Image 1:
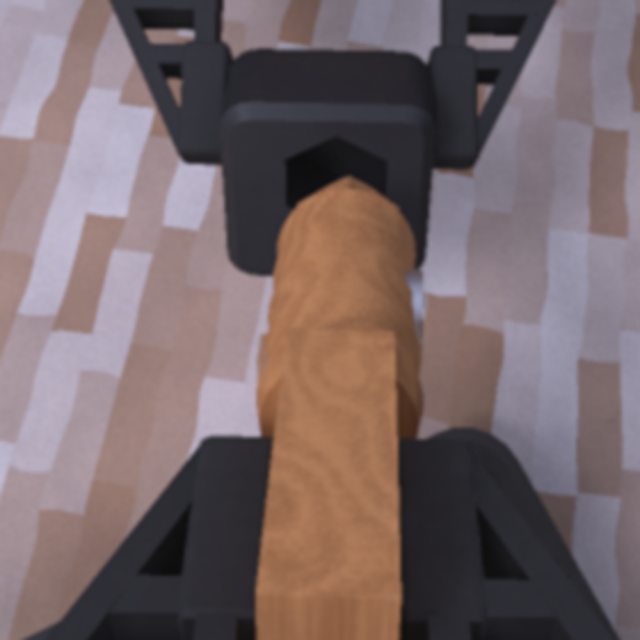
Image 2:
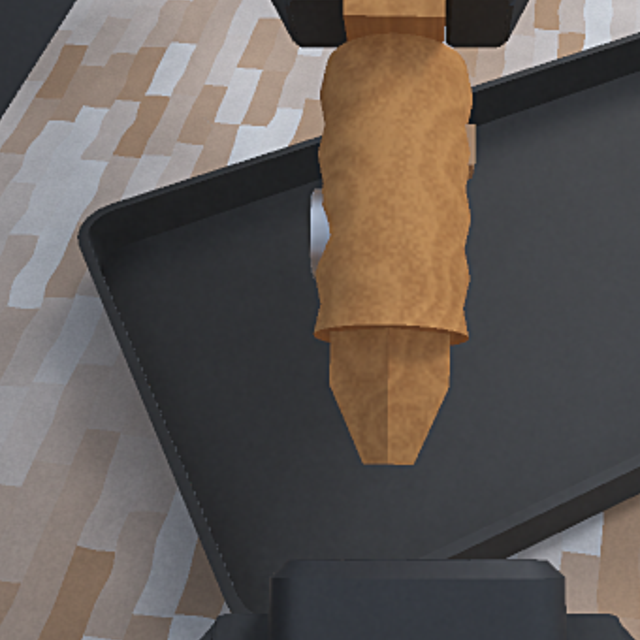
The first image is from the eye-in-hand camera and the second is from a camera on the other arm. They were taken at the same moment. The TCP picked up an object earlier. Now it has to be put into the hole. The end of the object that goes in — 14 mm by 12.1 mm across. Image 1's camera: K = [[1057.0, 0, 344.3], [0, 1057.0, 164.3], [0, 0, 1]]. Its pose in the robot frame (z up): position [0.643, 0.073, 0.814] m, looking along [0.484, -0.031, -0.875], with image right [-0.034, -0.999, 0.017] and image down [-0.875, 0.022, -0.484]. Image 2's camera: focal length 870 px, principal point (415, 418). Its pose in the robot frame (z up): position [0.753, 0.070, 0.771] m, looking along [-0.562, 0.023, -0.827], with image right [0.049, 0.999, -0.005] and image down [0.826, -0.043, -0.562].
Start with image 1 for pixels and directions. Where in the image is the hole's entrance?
(336, 183)
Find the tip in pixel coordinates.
(348, 196)
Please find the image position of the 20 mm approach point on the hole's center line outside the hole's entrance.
(333, 280)
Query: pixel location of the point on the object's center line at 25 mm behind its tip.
(343, 315)
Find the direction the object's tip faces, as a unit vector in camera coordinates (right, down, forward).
[0.03, -0.49, 0.87]
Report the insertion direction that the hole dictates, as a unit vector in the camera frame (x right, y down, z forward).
[0.01, -0.58, 0.81]
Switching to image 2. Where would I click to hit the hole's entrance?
(405, 559)
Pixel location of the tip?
(388, 464)
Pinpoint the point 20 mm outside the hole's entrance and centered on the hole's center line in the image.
(406, 379)
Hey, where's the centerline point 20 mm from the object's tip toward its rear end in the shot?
(392, 274)
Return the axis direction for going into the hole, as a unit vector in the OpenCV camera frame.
[0.00, 0.99, -0.16]
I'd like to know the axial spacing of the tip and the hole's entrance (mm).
9.9
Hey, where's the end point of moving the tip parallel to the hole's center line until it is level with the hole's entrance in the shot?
(388, 559)
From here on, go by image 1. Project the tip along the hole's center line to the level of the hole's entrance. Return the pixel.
(349, 152)
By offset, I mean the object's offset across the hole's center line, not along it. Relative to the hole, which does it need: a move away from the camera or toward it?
away
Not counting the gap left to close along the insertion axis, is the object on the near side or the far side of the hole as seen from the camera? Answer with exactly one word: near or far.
near
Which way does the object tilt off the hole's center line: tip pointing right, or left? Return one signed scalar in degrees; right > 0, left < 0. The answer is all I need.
+1.1
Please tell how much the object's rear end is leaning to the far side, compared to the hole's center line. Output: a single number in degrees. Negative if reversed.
-6.3
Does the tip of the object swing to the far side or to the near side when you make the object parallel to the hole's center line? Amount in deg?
6.3 degrees to the near side
